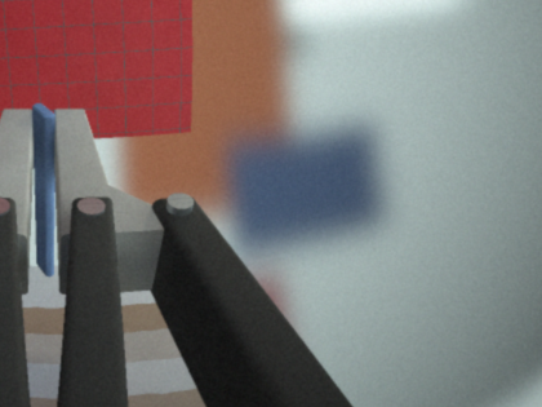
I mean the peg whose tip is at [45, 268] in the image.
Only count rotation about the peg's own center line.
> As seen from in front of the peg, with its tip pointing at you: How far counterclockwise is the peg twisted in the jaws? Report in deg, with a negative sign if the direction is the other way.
-27.8

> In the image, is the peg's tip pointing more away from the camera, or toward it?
Away

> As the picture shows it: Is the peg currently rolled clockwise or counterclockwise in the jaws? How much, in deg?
Counterclockwise, 27.8 degrees

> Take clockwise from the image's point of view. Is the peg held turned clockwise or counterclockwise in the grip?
Counterclockwise
